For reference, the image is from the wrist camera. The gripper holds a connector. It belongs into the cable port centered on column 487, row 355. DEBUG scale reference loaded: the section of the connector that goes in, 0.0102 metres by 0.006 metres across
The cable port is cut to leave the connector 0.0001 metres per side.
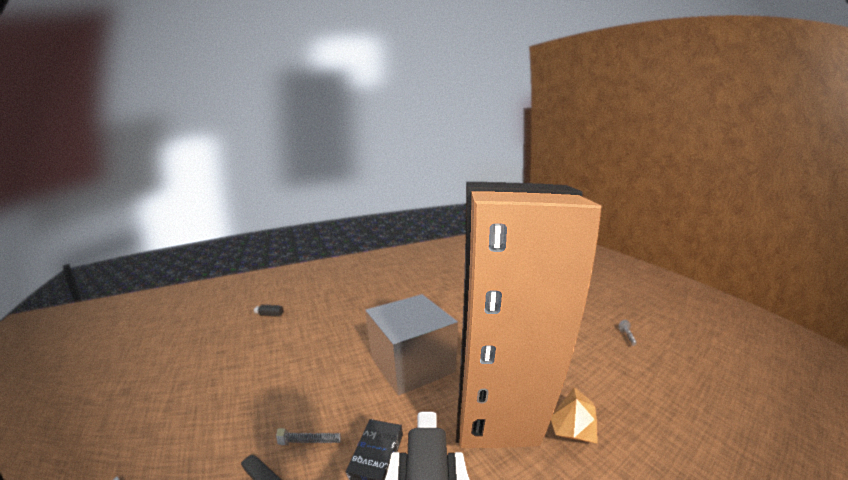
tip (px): [427, 419]
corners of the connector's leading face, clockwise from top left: [417, 411], [436, 411], [435, 427], [418, 427]
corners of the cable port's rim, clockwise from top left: [481, 345], [496, 345], [493, 364], [479, 364]
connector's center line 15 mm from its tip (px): [427, 458]
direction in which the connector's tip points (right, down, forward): [0.00, -0.41, 0.91]
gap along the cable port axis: 37.4 mm
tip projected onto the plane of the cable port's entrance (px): [436, 353]
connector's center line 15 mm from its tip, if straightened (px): [421, 455]
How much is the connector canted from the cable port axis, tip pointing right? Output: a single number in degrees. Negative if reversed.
-6
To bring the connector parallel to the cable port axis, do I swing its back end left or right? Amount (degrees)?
6° left
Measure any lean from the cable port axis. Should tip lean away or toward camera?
away
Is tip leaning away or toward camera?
toward
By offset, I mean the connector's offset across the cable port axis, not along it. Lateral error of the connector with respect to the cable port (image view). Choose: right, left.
Left
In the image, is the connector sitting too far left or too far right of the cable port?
Left
